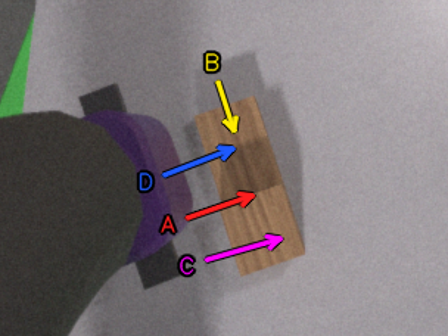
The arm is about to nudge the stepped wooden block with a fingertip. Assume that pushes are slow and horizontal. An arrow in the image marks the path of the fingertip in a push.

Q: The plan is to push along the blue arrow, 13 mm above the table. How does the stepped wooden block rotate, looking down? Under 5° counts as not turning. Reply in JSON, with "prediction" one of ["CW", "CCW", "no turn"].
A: {"prediction": "CW"}
